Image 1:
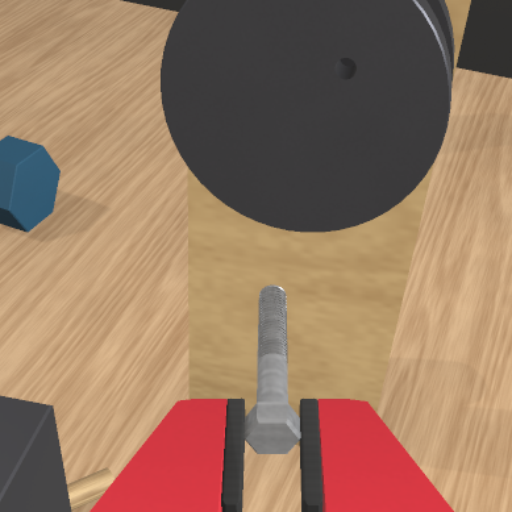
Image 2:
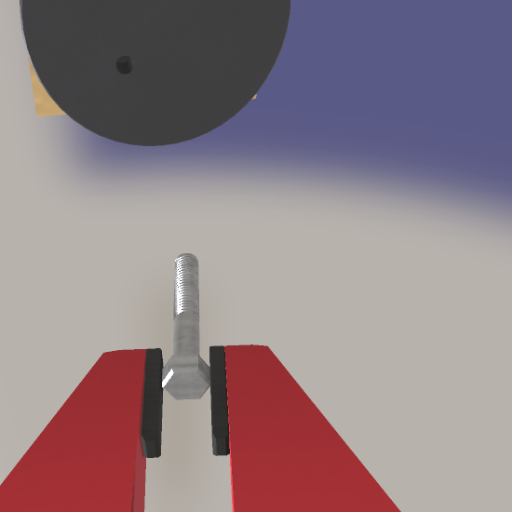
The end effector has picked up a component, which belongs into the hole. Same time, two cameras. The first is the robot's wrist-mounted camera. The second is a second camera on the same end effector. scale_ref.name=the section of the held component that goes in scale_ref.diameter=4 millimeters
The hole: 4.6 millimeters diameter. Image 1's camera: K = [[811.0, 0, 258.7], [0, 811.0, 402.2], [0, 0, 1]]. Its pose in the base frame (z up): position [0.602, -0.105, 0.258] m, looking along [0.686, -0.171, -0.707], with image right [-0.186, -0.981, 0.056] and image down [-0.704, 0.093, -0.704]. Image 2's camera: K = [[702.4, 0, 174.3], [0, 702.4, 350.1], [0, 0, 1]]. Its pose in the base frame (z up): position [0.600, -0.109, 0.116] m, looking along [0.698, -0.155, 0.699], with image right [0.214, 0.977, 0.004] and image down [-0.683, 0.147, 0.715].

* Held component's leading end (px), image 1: (272, 295)
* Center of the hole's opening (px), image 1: (345, 68)
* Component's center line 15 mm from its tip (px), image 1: (272, 366)
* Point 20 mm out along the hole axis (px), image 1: (333, 109)
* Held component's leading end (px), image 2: (186, 261)
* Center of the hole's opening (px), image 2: (124, 65)
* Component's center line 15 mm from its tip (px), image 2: (186, 323)
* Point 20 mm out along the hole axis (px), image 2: (135, 100)
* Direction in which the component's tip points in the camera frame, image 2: [0.01, -0.70, 0.71]
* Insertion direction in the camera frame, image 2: [-0.17, -0.69, 0.71]
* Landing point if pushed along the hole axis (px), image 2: (126, 64)
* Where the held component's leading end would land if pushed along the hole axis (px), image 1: (344, 68)

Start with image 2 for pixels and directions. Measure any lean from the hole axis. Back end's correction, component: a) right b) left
a

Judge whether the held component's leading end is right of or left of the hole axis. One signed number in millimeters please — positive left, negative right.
-0.3
